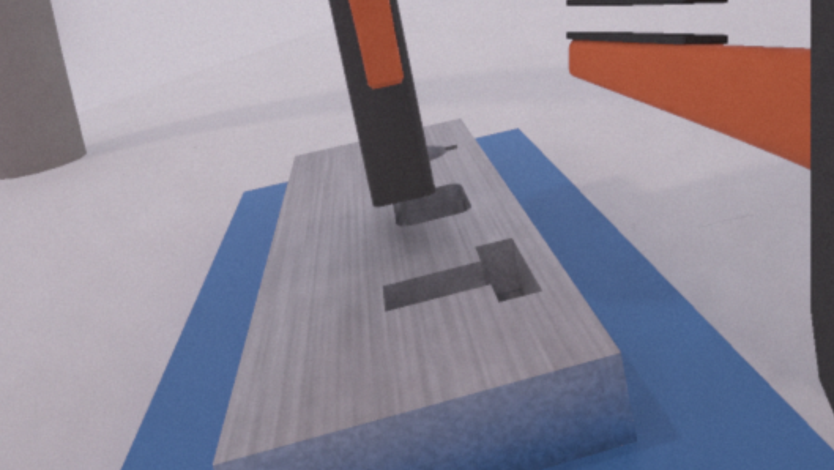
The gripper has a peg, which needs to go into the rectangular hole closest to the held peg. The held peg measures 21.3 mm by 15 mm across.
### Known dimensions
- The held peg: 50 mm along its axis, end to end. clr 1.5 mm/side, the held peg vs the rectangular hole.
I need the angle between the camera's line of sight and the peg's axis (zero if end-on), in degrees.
70 degrees
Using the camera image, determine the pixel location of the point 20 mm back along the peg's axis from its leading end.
(385, 107)
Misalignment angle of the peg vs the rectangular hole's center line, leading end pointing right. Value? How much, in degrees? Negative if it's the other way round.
0
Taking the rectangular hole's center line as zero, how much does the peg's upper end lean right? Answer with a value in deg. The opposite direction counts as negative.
0
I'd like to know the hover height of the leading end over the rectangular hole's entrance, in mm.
6 mm
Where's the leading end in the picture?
(401, 185)
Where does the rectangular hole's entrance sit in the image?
(430, 203)
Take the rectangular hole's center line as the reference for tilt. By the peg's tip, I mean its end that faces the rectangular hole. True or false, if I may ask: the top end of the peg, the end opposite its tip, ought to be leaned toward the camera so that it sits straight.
False
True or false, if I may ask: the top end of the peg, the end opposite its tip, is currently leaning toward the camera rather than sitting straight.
True
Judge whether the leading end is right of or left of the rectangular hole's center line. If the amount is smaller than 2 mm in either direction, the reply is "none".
Left
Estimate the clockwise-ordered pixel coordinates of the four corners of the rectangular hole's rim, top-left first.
(391, 197), (459, 181), (473, 210), (397, 228)
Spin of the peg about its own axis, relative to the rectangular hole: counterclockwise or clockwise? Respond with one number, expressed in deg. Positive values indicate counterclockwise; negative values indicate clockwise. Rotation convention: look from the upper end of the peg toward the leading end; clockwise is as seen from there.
0
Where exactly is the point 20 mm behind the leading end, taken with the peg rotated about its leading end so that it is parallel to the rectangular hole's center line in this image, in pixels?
(384, 105)
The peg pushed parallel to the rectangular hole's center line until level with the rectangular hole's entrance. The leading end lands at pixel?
(406, 208)
